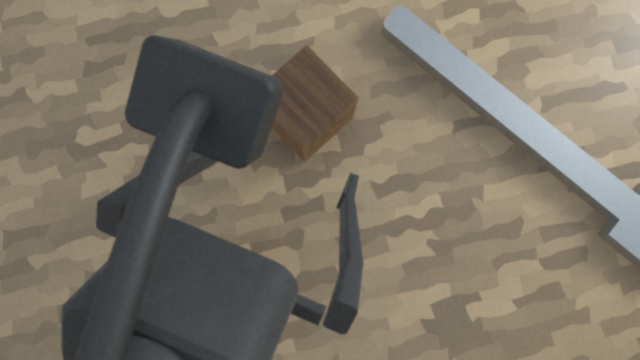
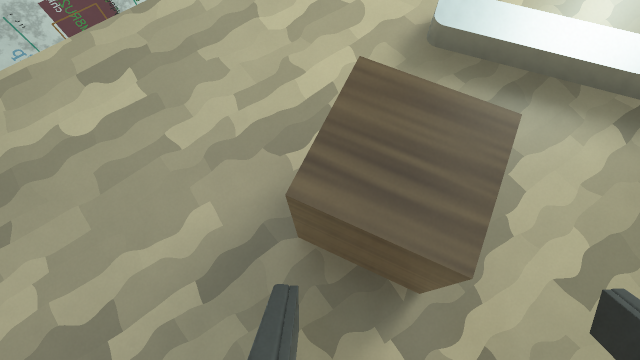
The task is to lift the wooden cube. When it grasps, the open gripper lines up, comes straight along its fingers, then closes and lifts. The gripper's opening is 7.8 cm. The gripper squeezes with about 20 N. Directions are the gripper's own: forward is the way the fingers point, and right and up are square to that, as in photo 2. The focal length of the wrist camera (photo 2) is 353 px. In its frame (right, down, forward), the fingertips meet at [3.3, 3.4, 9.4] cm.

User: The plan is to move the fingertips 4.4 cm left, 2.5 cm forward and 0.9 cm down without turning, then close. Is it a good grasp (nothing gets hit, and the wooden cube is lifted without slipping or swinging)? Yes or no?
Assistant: No

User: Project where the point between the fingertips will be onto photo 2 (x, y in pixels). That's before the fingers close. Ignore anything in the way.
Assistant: [289, 280]

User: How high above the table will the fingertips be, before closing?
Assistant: 1.6 cm
